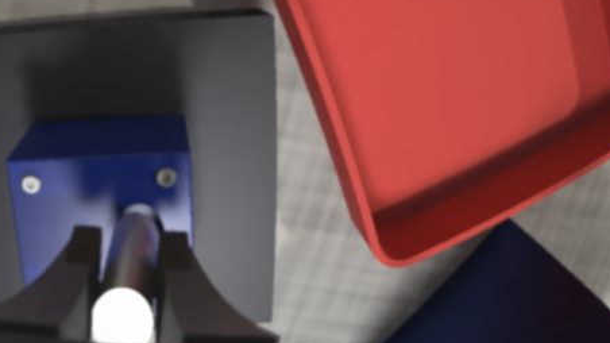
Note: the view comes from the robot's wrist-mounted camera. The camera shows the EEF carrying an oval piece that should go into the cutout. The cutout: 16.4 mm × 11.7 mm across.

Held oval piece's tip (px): [134, 242]
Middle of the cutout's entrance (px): [140, 237]
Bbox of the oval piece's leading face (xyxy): [111, 212, 159, 271]
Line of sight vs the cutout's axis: 27°
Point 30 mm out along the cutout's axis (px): [134, 310]
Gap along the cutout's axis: 5 mm
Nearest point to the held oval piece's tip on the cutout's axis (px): [139, 246]
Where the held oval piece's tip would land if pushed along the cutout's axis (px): [135, 233]
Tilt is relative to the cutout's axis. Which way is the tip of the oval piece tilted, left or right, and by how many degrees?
Right, 2 degrees
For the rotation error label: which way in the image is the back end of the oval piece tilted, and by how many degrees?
Left, 2°
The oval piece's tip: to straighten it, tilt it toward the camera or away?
Away, by 3°.
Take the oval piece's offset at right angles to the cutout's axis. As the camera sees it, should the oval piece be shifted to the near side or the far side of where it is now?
the far side
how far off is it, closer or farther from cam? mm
closer, 1 mm
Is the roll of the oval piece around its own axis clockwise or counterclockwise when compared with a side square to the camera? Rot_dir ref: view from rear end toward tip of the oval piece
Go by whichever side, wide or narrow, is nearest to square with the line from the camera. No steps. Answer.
Counterclockwise
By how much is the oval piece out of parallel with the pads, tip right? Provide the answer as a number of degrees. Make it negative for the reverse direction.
3
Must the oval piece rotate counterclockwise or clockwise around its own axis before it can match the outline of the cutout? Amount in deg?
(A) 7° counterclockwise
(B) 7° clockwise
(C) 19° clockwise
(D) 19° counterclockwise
A
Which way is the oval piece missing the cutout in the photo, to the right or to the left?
It's missing it to the left.
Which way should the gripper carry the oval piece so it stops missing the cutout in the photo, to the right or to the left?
It should carry it to the right.
